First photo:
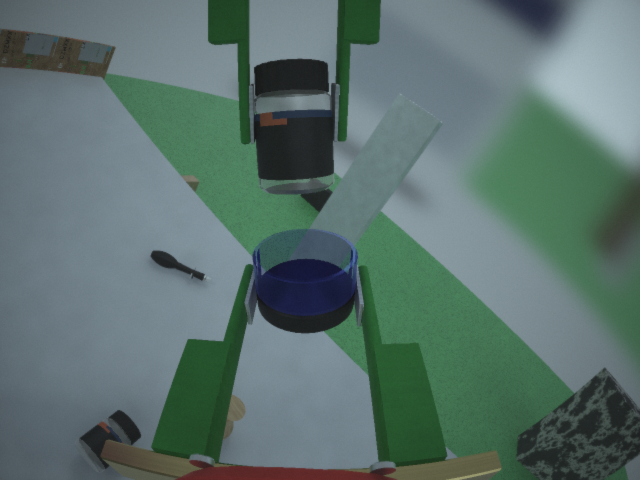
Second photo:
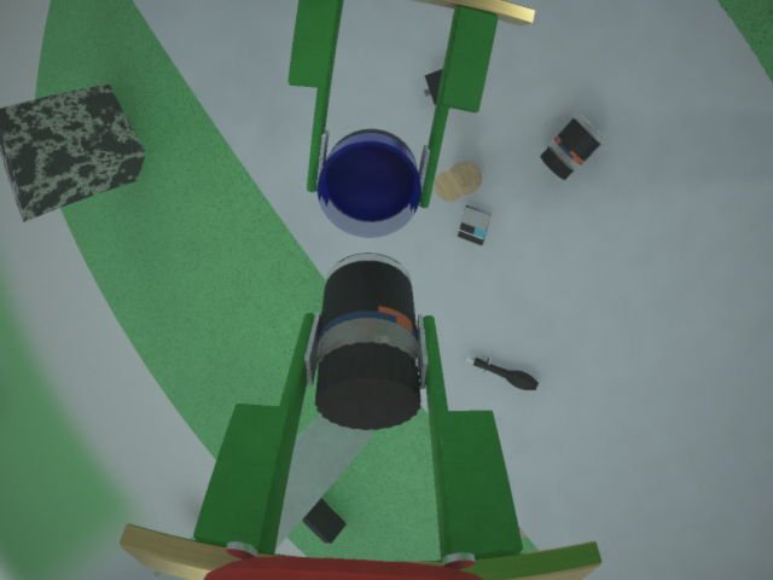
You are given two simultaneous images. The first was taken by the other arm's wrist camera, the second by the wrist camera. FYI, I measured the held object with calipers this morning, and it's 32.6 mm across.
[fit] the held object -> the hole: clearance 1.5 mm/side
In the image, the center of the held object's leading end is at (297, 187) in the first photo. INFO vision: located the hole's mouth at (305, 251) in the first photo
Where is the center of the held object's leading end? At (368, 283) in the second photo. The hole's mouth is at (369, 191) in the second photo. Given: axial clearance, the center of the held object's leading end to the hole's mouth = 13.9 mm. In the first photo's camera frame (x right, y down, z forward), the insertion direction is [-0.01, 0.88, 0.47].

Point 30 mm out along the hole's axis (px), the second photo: (365, 226)
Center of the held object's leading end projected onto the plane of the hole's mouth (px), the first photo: (297, 216)
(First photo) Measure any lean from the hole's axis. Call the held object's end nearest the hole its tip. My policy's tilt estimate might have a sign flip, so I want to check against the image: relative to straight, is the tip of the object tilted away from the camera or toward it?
The tip is tilted toward the camera.
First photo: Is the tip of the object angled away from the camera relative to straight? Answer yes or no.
no
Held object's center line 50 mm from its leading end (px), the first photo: (291, 72)
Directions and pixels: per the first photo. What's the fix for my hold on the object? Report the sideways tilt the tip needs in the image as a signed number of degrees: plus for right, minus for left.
-2°
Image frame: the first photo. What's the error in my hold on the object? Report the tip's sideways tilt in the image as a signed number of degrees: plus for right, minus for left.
2°
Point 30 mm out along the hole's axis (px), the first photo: (304, 173)
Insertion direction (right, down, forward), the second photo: [0.00, -0.56, 0.83]
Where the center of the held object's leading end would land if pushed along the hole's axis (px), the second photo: (369, 264)
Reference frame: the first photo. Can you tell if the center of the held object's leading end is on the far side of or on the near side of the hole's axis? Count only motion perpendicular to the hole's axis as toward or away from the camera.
Far side
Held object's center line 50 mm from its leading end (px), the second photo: (368, 398)
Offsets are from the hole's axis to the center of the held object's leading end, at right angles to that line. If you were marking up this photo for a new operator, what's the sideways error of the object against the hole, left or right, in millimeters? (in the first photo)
Left, 2.7 mm
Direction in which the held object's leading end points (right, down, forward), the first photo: [0.04, 0.94, 0.33]
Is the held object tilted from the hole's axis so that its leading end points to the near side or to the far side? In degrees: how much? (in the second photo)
Near side, 9°
